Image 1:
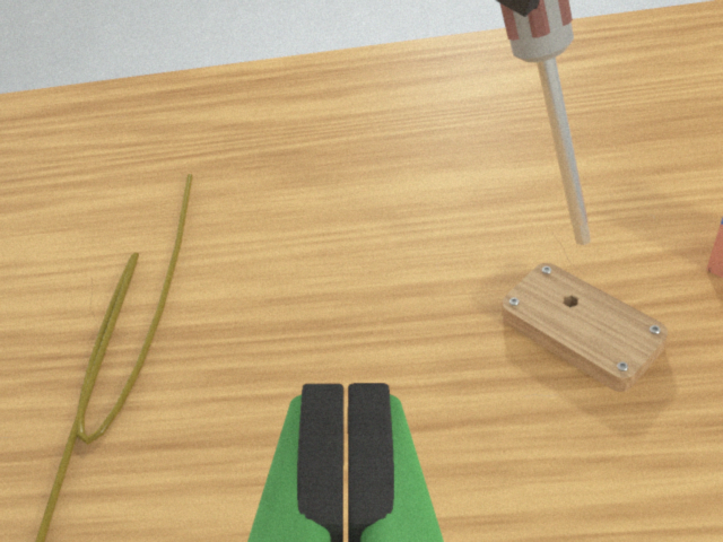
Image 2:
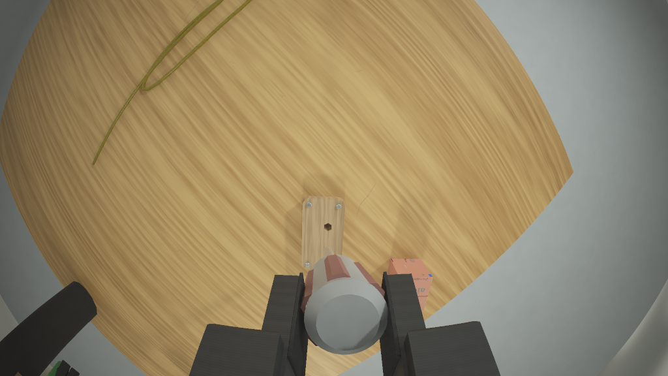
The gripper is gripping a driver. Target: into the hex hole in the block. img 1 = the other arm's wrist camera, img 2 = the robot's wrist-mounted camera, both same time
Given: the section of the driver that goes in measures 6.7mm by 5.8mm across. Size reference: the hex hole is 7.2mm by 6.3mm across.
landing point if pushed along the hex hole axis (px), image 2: [327, 230]
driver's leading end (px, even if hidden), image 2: [327, 251]
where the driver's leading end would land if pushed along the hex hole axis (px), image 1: [576, 303]
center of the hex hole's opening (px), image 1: [570, 300]
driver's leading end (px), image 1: [583, 241]
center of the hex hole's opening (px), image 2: [327, 227]
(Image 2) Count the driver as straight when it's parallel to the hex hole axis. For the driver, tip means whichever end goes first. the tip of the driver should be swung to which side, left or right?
right
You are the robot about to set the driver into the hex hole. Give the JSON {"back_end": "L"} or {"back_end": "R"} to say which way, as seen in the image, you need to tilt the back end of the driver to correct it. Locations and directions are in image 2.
{"back_end": "L"}
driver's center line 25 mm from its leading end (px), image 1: [573, 190]
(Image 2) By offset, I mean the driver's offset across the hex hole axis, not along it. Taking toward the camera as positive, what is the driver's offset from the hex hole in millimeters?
-3.0 mm
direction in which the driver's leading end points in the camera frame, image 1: [0.33, 0.79, 0.52]
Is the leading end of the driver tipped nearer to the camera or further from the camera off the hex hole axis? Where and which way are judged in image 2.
further
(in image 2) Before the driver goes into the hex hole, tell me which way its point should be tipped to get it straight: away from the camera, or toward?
Toward
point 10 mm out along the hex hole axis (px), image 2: [327, 231]
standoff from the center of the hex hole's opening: 40.9 mm
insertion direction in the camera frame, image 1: [0.14, 0.66, 0.73]
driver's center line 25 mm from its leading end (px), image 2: [329, 256]
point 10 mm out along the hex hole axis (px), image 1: [572, 286]
